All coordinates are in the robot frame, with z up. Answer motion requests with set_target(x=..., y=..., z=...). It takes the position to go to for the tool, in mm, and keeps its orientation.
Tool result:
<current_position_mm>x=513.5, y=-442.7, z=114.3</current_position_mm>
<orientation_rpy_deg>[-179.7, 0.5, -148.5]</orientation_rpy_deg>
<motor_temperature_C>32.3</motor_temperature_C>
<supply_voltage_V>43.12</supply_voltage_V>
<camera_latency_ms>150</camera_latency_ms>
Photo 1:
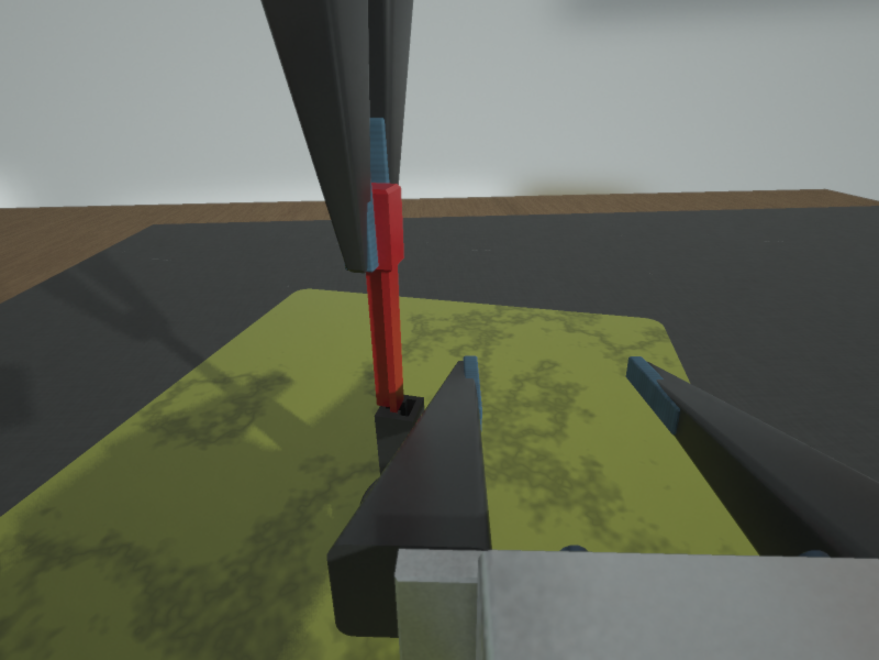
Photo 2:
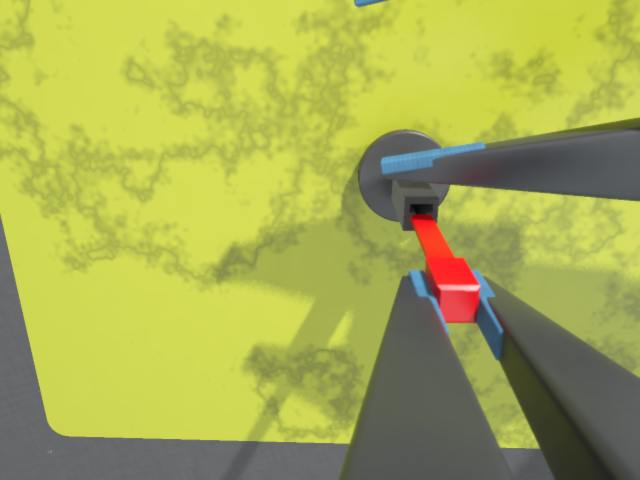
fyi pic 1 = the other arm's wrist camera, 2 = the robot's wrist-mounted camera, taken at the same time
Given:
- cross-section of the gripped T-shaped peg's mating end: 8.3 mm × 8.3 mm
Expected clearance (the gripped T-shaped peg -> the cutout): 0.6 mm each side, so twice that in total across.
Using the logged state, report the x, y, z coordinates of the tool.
x=513.5, y=-442.7, z=114.3

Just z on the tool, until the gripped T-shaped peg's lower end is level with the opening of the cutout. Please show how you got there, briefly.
Now at x=513.5, y=-442.7, z=114.3
Move by x=0.0, y=0.0, z=-0.2
x: 513.5 + 0.0 = 513.5
y: -442.7 + 0.0 = -442.7
z: 114.3 - 0.2 = 114.1
So: set_target(x=513.5, y=-442.7, z=114.1)
